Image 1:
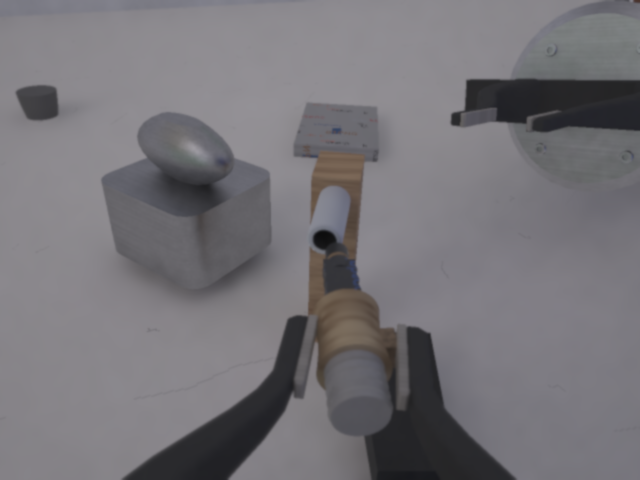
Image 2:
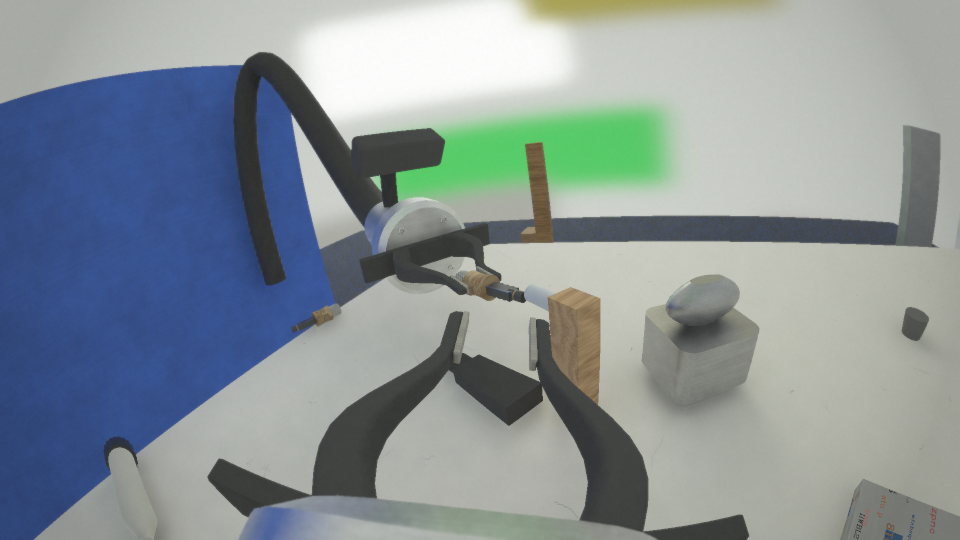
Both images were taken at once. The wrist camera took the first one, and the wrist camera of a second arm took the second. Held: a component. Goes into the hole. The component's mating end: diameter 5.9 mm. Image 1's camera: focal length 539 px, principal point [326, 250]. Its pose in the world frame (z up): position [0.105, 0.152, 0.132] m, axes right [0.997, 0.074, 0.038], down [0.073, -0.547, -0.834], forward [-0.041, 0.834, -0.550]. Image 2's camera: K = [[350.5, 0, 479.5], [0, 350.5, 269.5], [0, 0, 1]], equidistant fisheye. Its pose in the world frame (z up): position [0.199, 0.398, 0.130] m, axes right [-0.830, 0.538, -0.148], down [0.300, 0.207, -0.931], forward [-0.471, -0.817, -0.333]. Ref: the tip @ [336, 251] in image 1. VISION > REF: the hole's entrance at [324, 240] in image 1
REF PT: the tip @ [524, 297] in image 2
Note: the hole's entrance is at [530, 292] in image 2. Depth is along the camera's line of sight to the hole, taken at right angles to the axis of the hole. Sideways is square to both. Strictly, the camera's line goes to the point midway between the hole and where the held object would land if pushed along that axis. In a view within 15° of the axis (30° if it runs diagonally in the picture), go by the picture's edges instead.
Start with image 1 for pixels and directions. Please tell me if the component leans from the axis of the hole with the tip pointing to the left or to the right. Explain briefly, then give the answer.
Tip at [336, 251]
50 mm back along its center line: [359, 405]
If it were straight, that would be at [305, 401]
The difference has a component of 53.8 px to the right
At about 5.52 px/mm, that's 53.8 / 5.52 = 9.7 mm
Its rear end leans asin(9.7 / 50) = 11° that way, so its tip points to the left
Answer: Left
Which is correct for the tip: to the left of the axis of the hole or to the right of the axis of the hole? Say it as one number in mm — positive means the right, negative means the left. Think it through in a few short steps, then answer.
Tip at [336, 251], hole at [324, 240]
Gap along the axis ≈ 1.6 mm
Pushed straight in, it lands at [337, 248]
Its miss has a component of 14.1 px to the right
Scale that way ≈ 3.85 px/mm
Offset = 14.1 / 3.85 = 3.7 mm
Answer: +3.7
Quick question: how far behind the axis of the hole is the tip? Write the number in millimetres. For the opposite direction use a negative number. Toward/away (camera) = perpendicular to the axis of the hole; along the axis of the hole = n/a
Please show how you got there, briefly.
Image 1: tip at [336, 251], hole at [324, 240]
Image 2: tip at [524, 297], hole at [530, 292]
Let g be the gap along the axis, d the offset away from image 1's camera, and s the offset to the right in image 1
s ≈ 3.7 mm
In image 1 it looks 2.1 mm out along the axis: 0.54 g + 0.84 d - 0.02 s = 2.1
In image 2 it looks 2.1 mm out along the axis: 0.67 g - 0.54 d + 0.51 s = 2.1
Solving: g = 1.6 mm, d = 1.6 mm
Answer: +1.6
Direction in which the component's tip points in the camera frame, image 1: [-0.07, -0.56, 0.83]
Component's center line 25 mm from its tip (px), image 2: [491, 288]
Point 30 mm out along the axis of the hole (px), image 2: [499, 278]
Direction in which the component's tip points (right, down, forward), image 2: [0.65, 0.16, -0.74]
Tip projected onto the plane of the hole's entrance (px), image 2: [526, 298]
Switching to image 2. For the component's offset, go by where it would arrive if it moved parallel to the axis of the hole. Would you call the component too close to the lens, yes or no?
Yes
